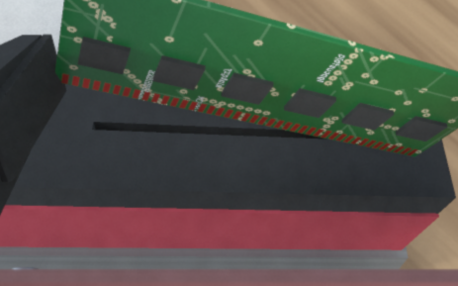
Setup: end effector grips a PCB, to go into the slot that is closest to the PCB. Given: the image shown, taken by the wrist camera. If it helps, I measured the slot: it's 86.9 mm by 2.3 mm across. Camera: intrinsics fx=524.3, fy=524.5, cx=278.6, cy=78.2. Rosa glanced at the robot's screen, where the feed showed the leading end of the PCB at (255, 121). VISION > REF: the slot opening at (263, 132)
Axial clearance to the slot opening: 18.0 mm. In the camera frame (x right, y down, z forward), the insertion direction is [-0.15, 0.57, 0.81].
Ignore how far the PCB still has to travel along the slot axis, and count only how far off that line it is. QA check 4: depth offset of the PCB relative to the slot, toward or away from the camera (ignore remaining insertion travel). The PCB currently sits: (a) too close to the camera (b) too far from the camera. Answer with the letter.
a
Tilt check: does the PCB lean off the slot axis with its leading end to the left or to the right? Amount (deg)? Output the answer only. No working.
left, 14°
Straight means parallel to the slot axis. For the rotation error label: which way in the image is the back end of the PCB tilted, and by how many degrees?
Right, 14°
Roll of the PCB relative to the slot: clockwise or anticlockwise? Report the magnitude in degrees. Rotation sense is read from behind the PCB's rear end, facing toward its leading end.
clockwise, 2°
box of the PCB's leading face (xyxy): [64, 77, 407, 155]
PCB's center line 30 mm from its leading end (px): (313, 48)
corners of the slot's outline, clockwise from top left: (99, 121), (414, 135), (415, 142), (97, 130)
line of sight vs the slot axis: 30°
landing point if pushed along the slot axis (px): (247, 156)
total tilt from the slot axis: 14°
